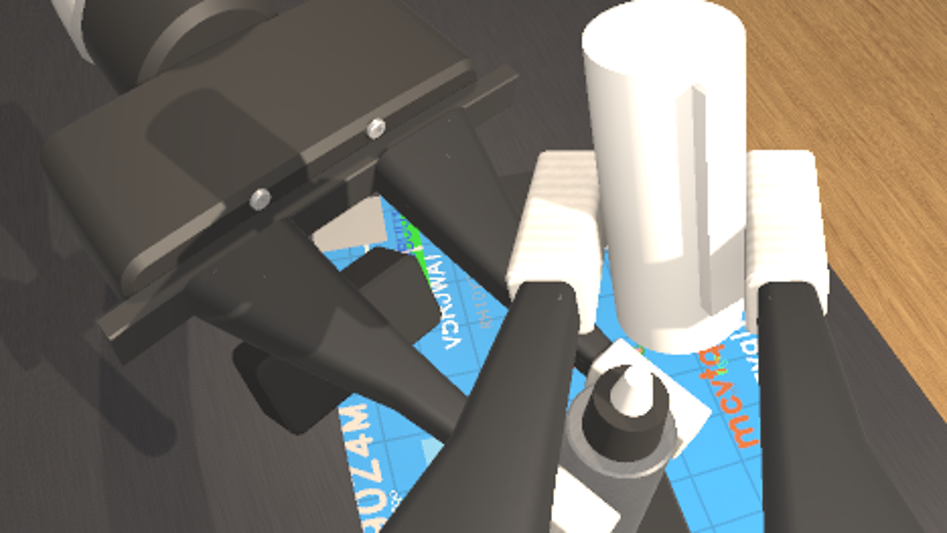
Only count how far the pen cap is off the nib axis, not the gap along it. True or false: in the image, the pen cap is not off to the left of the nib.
True

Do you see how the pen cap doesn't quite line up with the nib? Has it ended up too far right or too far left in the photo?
It's ended up too far right.

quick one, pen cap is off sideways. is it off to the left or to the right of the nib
to the right

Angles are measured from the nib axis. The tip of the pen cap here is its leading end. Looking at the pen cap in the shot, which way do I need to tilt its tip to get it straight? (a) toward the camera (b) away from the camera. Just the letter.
b

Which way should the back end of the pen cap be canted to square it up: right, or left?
It should be canted right.

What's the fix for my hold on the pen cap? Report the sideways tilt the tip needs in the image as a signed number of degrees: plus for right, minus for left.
-16°

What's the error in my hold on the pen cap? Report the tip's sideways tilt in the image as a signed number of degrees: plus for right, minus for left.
16°

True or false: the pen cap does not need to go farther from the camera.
True

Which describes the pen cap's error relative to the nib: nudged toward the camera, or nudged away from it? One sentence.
It's nudged away from the camera.
